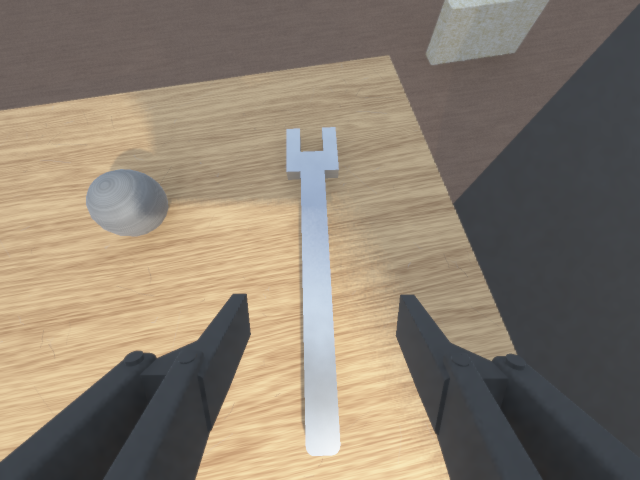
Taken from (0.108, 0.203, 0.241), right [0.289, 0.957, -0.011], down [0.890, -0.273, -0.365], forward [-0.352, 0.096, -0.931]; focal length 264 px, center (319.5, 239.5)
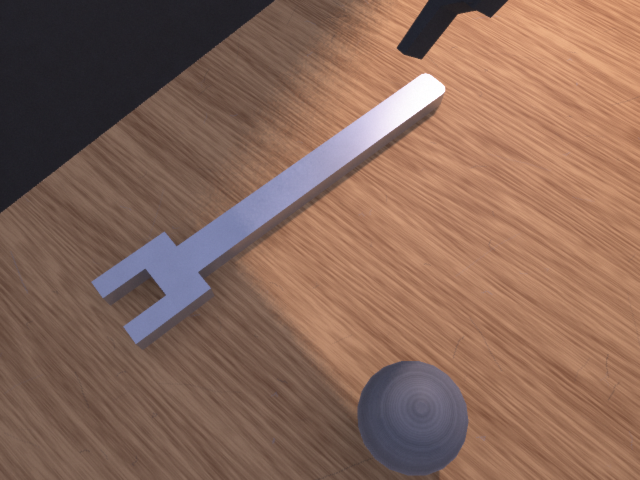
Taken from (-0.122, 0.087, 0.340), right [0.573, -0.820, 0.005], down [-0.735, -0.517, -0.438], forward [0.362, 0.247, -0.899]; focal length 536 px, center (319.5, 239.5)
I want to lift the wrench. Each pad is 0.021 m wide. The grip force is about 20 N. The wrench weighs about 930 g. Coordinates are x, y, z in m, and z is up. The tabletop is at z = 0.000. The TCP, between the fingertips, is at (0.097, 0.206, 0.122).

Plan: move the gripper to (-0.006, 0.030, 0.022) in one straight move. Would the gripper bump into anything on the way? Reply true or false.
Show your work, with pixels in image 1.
Path of the gripper's tip: (323, 315) to (92, 269)
Height above the table: 0.122 m to 0.022 m
Nothing is in the way.
Answer: false

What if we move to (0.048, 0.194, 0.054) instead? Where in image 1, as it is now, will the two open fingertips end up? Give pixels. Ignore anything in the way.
(243, 262) and (331, 263)

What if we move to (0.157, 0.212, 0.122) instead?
(298, 473) and (480, 476)
